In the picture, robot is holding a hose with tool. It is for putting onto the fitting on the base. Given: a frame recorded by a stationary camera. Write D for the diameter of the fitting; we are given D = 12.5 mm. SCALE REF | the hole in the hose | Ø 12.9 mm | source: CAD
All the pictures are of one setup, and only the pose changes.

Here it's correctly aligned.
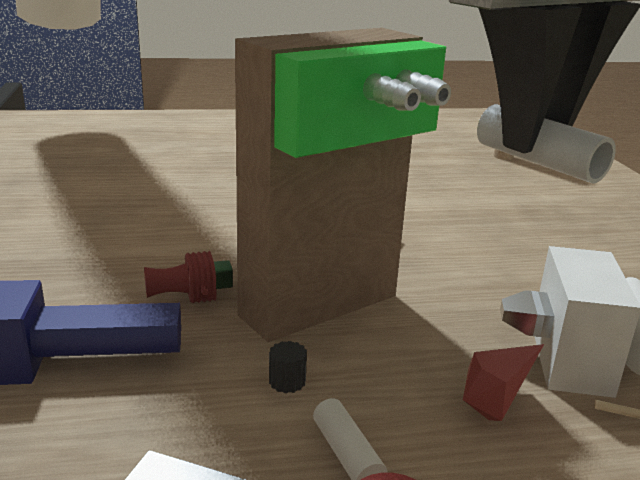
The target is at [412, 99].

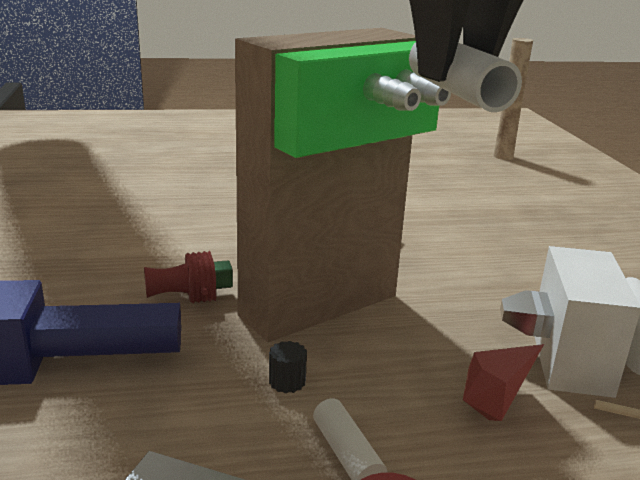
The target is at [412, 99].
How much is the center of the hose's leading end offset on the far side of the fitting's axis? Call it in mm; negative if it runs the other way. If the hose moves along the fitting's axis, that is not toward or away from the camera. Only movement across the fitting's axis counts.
-29.0

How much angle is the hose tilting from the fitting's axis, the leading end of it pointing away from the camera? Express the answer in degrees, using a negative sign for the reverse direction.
17

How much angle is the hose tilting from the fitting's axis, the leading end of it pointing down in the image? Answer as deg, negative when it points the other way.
-5
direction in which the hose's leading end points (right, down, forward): [-0.32, -0.43, 0.85]
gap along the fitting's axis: 28.8 mm

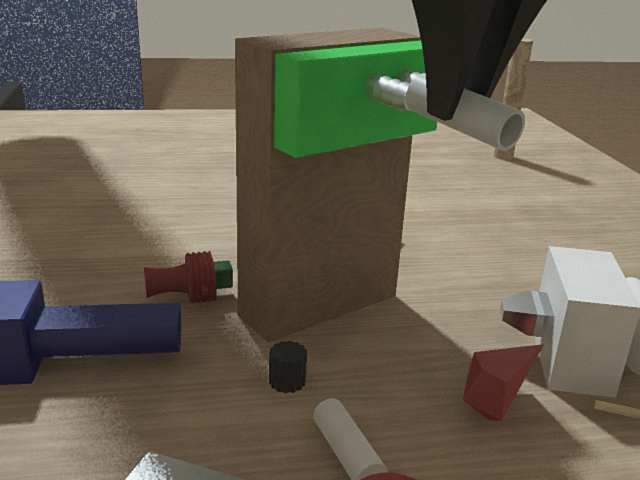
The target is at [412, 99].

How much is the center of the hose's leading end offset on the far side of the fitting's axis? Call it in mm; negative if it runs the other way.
-5.0

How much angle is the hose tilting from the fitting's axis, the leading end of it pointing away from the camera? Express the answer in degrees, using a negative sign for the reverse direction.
-4

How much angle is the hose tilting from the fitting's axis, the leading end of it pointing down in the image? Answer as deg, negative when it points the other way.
-4
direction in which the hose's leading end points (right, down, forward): [-0.63, -0.44, 0.64]
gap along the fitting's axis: 6.7 mm
